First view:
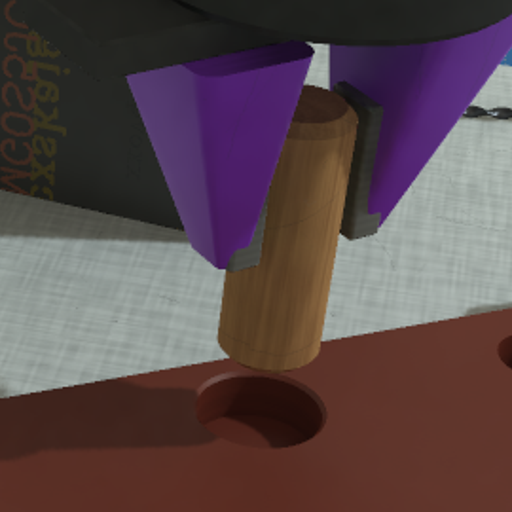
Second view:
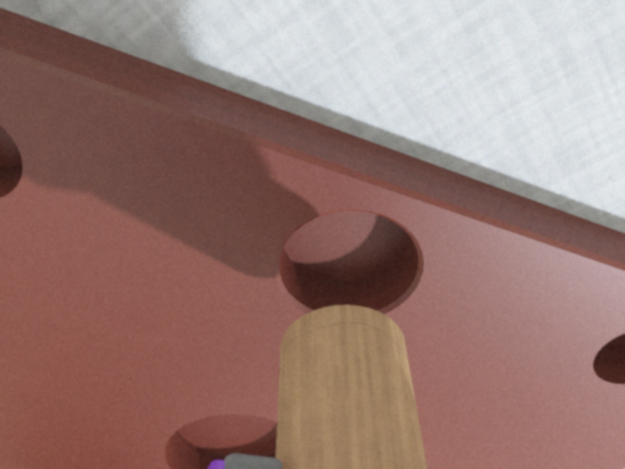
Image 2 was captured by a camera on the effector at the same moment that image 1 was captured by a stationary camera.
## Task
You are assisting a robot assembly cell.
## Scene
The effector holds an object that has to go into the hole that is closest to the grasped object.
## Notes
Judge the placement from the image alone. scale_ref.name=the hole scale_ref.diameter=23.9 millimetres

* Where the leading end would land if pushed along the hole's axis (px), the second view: (337, 275)
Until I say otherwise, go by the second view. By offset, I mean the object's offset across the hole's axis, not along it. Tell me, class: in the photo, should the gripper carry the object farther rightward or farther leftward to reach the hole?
It should carry it farther rightward.
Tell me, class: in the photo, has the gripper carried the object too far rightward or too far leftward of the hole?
It has carried it too far leftward.
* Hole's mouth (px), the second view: (348, 270)
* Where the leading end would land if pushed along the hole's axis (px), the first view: (257, 414)
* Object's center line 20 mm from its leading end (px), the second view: (350, 460)
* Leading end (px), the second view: (342, 339)
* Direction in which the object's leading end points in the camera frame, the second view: [-0.01, -0.61, 0.79]
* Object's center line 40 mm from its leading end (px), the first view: (296, 151)
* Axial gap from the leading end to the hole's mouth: 14.3 mm
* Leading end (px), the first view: (267, 350)
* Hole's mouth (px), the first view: (259, 408)
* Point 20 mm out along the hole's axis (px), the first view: (272, 318)
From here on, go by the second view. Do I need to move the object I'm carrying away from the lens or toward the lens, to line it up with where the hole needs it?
I need to move it toward the lens.
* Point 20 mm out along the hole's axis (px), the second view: (357, 363)
